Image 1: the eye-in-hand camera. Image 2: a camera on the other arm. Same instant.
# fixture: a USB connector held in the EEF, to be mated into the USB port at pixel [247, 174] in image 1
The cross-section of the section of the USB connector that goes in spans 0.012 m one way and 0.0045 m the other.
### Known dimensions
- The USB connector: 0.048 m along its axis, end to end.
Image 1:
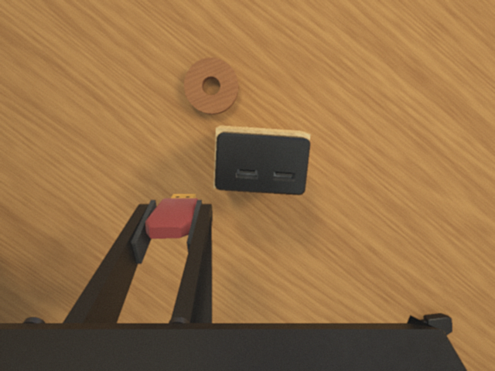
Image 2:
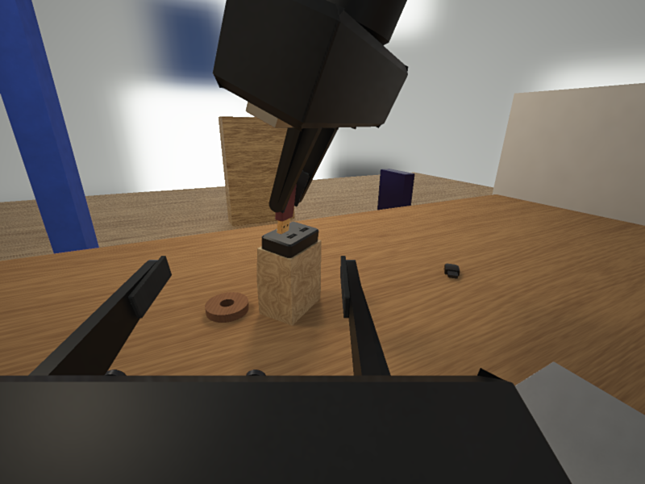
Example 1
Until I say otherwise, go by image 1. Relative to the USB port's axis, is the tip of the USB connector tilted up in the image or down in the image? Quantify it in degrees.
Up, 1.4°
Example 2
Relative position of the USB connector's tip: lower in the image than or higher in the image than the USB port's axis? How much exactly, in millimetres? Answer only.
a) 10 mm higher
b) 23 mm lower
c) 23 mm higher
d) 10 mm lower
d
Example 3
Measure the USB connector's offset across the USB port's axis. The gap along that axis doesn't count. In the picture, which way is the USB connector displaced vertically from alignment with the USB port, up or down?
Down
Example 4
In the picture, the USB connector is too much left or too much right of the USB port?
Too much left
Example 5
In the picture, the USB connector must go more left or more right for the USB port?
More right
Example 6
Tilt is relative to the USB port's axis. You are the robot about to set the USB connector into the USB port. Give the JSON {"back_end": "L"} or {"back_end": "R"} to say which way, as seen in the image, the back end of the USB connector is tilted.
{"back_end": "R"}
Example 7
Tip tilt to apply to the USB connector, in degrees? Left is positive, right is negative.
-2.0°
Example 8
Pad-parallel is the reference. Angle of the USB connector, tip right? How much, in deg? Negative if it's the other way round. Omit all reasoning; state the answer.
-2.0
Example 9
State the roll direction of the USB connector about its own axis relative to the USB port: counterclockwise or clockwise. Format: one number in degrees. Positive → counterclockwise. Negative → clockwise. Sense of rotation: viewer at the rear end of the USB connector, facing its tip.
+3.7
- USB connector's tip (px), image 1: (184, 197)
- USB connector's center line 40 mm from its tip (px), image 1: (169, 225)
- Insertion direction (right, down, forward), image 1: [0.00, -0.23, 0.97]
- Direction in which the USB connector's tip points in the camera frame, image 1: [-0.03, -0.25, 0.97]
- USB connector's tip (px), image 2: (282, 231)
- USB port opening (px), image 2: (292, 236)
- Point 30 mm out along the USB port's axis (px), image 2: (294, 206)
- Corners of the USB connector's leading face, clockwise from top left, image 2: (276, 233), (284, 229), (288, 230), (281, 234)
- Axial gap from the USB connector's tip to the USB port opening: 18 mm
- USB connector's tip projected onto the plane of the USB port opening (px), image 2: (281, 251)
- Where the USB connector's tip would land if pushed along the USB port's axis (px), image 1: (190, 189)
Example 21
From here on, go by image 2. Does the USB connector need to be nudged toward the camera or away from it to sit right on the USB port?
Away from it
